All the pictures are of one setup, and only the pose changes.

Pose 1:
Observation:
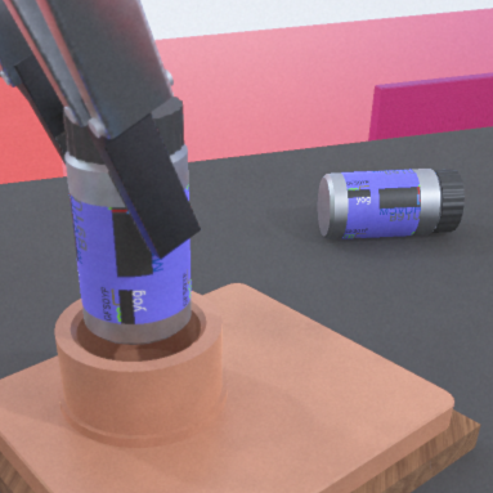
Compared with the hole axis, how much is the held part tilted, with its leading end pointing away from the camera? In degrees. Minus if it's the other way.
0
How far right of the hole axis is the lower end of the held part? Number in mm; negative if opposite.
0.0
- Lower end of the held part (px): (137, 318)
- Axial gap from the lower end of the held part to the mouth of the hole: 2.0 mm

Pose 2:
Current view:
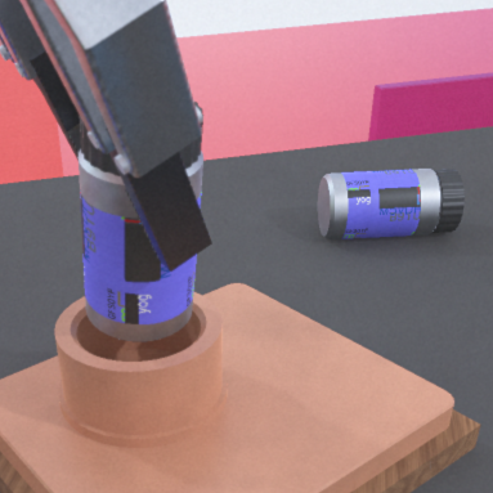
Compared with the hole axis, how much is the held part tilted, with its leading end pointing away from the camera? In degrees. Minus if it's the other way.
8
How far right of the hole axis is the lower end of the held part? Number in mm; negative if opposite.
0.6
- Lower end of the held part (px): (139, 310)
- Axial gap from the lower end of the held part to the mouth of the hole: 2.9 mm

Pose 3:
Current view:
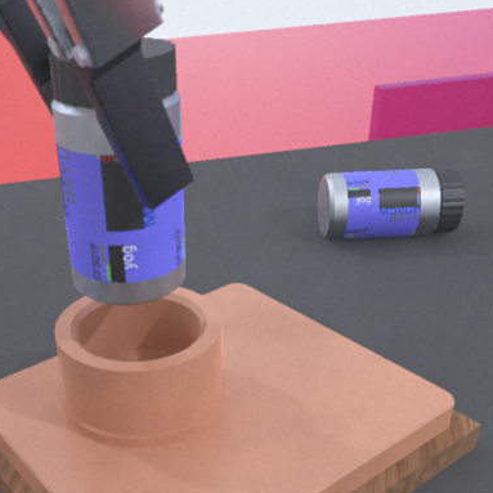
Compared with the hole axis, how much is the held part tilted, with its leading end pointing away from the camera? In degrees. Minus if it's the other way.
0
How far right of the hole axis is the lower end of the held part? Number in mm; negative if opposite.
-1.9
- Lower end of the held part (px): (129, 280)
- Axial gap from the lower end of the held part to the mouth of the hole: 18.8 mm

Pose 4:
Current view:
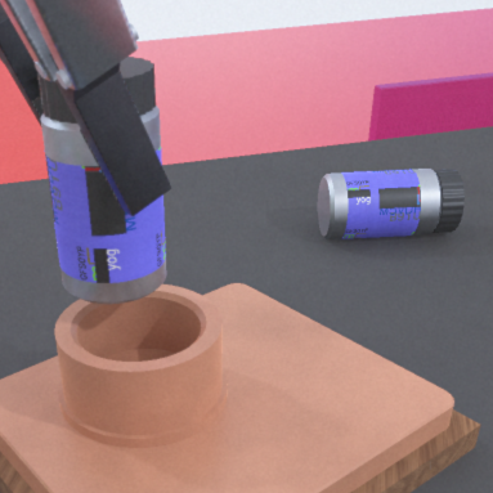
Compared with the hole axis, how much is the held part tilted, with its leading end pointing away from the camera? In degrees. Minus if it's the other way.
0
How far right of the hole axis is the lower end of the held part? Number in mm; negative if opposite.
-7.3
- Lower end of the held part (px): (114, 280)
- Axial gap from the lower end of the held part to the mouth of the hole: 10.4 mm

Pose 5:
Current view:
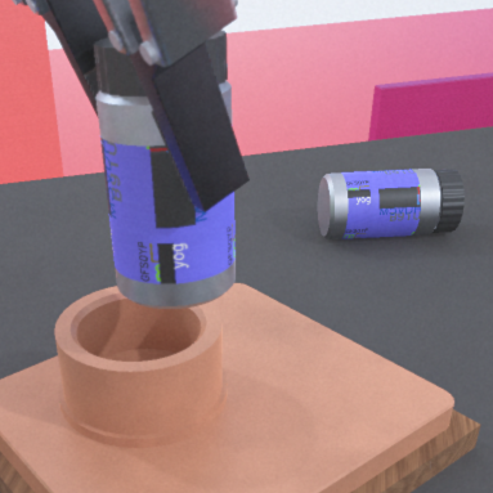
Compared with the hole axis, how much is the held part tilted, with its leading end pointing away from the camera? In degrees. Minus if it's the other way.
-3
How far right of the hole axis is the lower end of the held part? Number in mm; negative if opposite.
13.8
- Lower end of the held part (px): (176, 285)
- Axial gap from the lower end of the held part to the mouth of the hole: 22.7 mm

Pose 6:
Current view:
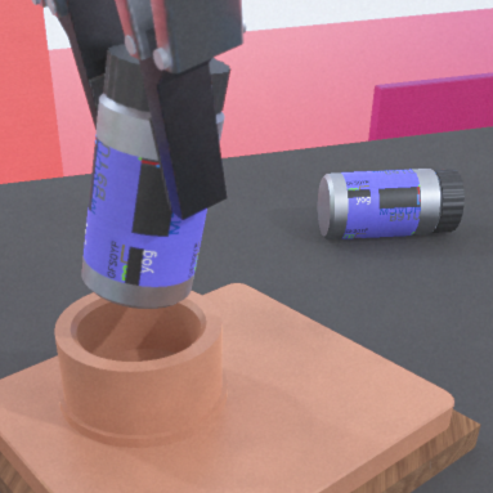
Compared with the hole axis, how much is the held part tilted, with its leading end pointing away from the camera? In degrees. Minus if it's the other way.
-1
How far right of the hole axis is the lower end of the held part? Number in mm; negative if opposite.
0.2
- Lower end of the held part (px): (136, 284)
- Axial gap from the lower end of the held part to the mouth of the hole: 16.1 mm

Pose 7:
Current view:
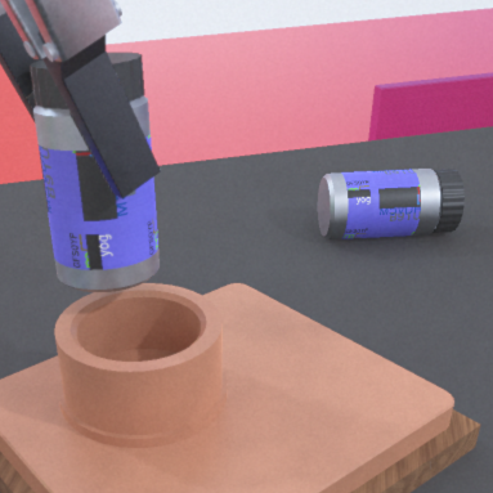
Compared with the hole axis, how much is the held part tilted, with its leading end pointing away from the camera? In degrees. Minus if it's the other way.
-5
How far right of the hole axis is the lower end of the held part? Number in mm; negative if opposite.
-9.3
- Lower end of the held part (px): (108, 273)
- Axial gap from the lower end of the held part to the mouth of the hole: 11.3 mm

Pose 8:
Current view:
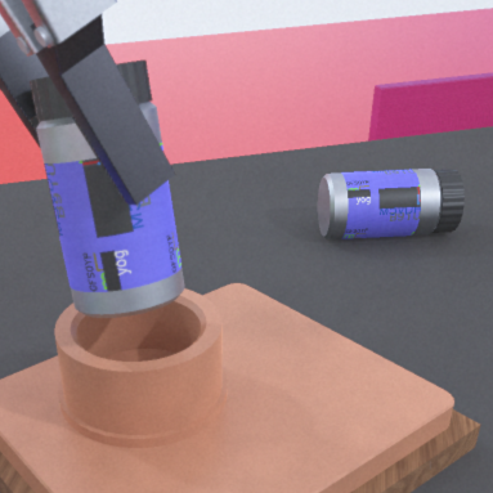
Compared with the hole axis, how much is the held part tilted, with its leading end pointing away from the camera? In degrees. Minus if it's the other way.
-13
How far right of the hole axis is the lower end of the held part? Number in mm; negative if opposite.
-2.2
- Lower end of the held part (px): (130, 300)
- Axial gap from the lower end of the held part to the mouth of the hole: 13.0 mm
